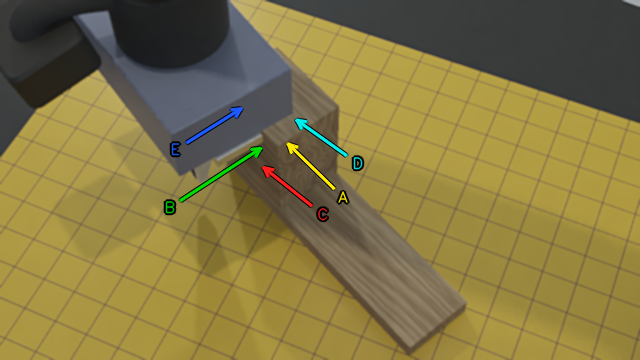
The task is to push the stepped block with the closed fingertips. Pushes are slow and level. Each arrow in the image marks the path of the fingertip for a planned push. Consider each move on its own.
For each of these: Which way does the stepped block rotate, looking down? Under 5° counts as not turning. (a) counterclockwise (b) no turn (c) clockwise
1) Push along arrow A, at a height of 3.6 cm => b
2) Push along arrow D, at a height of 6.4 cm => b
